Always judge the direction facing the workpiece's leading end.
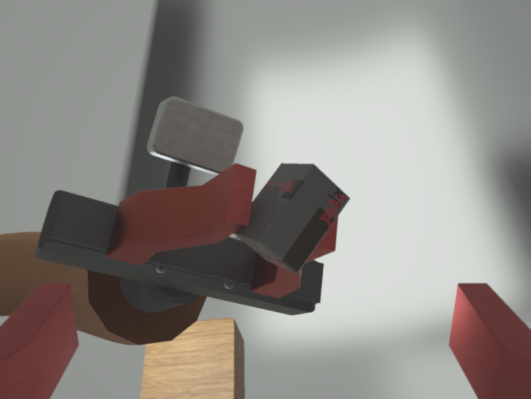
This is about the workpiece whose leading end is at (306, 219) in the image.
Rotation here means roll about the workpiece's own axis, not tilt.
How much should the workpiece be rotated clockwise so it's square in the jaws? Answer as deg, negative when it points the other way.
-22

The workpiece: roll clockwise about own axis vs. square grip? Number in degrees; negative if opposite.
22
